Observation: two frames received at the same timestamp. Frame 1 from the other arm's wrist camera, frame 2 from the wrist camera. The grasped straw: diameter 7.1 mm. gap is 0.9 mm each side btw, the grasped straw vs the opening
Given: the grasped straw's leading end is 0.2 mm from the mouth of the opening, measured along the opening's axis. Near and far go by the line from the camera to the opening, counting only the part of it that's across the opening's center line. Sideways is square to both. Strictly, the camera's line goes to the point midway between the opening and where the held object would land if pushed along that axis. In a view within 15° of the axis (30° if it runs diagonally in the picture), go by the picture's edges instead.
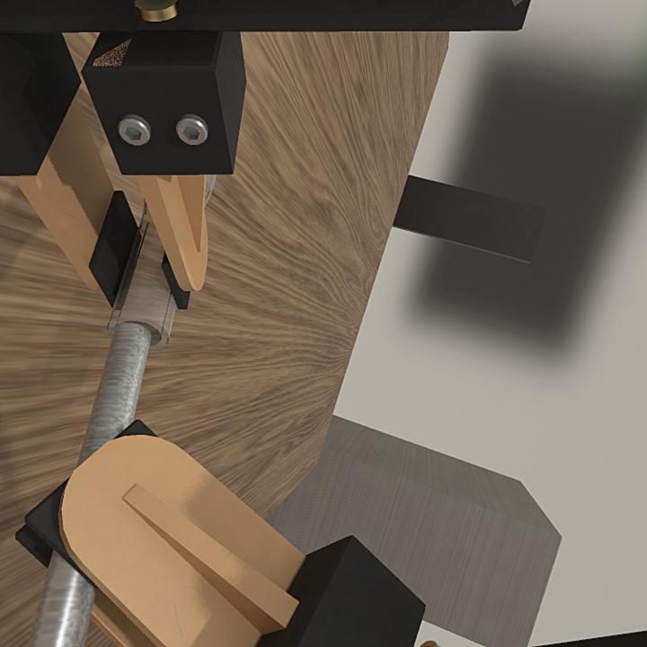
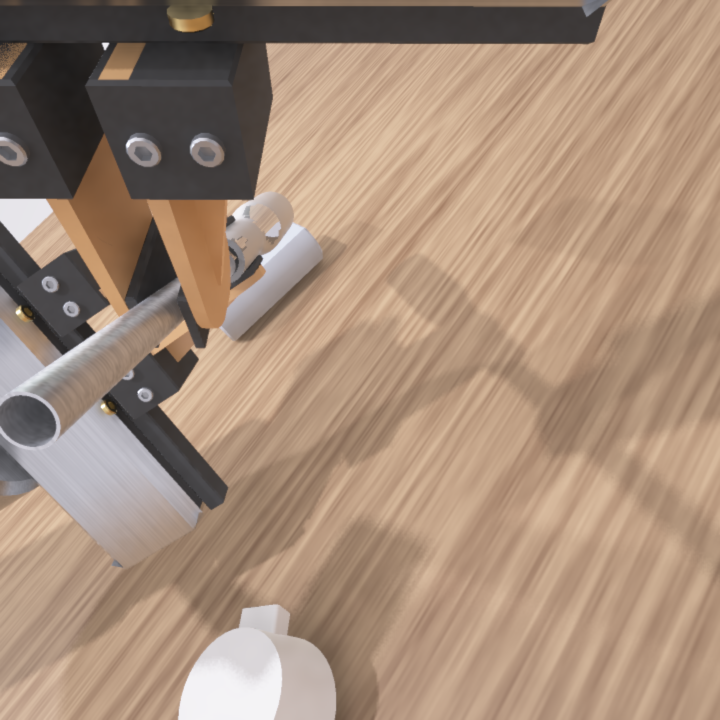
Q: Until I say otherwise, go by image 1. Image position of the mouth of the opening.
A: (138,334)
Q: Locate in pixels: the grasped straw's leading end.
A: (133,333)
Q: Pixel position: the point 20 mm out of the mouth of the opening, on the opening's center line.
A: (113,425)
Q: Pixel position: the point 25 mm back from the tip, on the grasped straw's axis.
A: (103,451)
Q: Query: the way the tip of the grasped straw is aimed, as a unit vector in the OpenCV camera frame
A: [-0.03, -0.79, 0.62]
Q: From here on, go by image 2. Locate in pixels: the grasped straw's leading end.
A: (221,265)
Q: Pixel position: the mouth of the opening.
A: (221,261)
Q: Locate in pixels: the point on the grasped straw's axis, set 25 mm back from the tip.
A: (192,288)
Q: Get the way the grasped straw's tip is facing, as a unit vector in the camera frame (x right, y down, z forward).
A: [0.01, -0.35, 0.94]
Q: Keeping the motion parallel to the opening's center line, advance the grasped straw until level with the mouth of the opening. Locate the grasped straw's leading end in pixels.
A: (221,264)
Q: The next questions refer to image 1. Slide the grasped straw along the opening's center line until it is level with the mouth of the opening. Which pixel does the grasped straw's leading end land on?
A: (133,332)
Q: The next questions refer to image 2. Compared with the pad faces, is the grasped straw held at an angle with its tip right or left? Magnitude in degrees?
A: 0 deg
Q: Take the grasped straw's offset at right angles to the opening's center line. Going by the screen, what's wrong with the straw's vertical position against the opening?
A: It's low
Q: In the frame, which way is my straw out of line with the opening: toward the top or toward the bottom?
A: bottom
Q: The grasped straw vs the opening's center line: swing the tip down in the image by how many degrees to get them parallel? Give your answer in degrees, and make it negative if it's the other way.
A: -1
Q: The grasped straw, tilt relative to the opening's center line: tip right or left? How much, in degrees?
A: 1 deg right
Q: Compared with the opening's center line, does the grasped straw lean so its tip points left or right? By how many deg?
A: 1 deg right
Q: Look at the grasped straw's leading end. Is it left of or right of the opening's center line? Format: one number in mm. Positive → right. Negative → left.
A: 0
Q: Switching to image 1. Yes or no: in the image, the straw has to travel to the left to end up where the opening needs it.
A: No
